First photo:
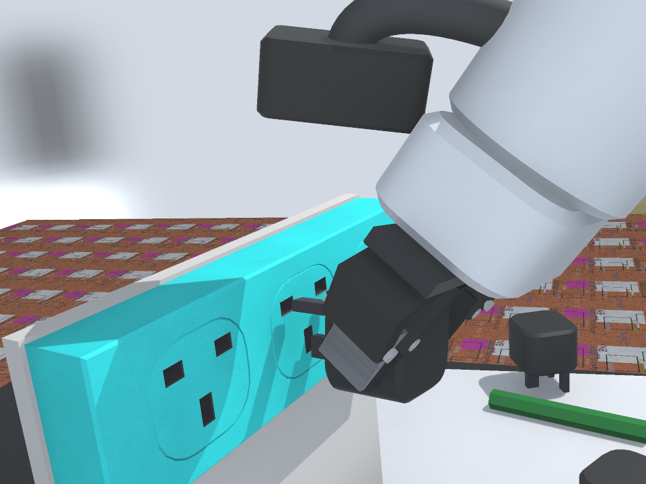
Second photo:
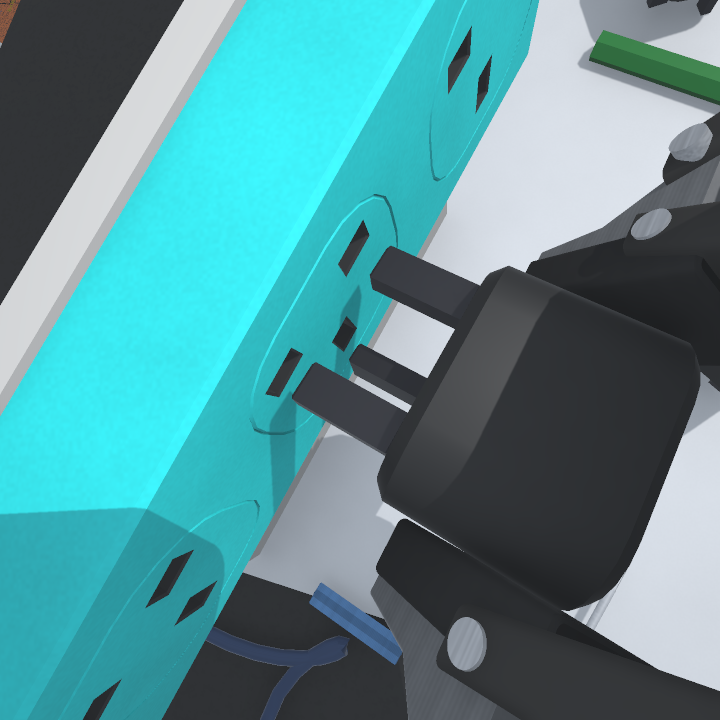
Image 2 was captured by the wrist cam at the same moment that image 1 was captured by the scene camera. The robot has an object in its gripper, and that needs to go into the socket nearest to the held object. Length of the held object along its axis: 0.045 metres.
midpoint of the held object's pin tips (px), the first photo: (313, 324)
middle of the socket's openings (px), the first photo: (307, 320)
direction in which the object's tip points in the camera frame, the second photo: [-0.85, -0.46, 0.25]
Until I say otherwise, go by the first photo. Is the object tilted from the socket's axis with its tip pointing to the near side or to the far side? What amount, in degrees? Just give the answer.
0.0°
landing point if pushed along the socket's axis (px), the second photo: (331, 334)
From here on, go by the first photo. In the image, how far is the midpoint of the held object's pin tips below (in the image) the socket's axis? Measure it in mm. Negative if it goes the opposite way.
1
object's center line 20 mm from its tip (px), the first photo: (361, 332)
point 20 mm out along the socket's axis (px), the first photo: (354, 327)
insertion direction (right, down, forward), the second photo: [-0.85, -0.46, 0.25]
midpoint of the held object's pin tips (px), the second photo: (350, 344)
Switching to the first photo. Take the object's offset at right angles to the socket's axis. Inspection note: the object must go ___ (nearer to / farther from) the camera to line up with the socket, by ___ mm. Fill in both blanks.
Farther from, 1 mm
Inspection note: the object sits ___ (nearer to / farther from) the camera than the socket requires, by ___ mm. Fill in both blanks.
Nearer to, 1 mm
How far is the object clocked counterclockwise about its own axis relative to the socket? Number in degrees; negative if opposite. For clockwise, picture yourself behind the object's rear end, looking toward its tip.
-10.8
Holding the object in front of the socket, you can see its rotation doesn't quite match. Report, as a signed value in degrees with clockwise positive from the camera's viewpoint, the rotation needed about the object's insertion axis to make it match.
-10.8 degrees
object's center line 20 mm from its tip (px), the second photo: (454, 399)
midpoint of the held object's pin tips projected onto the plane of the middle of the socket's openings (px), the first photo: (304, 323)
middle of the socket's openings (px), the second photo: (335, 325)
